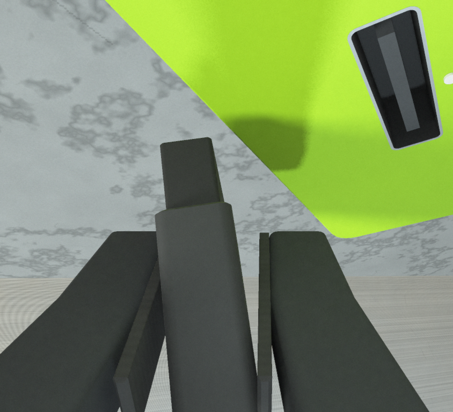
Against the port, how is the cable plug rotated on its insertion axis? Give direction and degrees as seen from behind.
Clockwise 26.6°
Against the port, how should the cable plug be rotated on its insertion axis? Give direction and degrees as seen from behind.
Anticlockwise 26.6°
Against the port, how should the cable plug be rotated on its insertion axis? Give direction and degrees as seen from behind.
Anticlockwise 26.6°
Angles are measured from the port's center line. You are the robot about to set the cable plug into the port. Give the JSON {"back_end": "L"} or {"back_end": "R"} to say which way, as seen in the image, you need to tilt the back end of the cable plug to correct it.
{"back_end": "L"}
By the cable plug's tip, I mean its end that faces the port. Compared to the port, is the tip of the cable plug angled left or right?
Left.
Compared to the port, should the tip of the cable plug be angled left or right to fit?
Right.
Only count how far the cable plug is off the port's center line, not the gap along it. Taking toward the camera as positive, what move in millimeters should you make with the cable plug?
11.4 mm
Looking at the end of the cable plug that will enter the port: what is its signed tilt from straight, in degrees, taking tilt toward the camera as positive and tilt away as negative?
9.0°
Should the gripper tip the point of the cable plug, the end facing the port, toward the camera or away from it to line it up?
Away from it
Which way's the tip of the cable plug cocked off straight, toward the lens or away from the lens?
Toward
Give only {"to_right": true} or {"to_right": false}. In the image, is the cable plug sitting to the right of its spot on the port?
{"to_right": false}
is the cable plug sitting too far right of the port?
no
